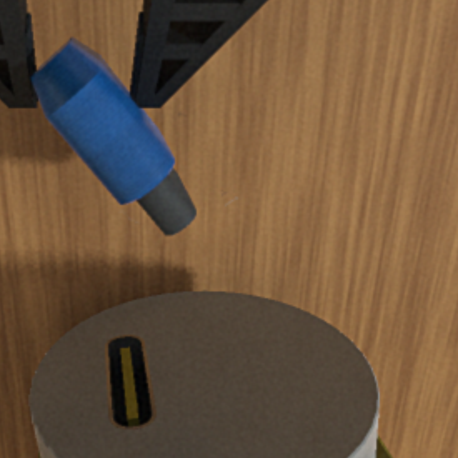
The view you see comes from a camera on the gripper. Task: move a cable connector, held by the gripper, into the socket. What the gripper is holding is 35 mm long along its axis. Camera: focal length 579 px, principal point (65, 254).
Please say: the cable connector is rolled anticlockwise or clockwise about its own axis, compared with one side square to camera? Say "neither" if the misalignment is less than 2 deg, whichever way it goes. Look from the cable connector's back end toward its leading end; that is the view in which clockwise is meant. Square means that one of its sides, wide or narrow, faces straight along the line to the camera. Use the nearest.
Clockwise
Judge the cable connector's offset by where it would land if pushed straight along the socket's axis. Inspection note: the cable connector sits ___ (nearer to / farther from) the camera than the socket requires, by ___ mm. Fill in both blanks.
Farther from, 8.2 mm
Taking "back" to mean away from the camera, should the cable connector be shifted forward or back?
forward
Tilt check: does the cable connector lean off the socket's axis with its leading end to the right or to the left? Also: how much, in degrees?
31.6 deg right
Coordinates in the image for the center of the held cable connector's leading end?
(172, 202)
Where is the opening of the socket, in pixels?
(128, 376)
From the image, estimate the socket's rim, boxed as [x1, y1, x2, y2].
[108, 336, 152, 427]
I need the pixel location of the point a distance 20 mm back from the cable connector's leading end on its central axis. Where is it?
(106, 121)
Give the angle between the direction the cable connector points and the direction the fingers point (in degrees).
56.2
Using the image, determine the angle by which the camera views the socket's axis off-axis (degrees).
53.3
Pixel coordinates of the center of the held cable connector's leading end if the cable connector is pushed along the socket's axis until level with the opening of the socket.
(185, 348)
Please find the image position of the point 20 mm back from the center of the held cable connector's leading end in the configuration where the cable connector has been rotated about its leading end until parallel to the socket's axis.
(163, 96)
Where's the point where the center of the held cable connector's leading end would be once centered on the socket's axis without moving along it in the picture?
(107, 226)
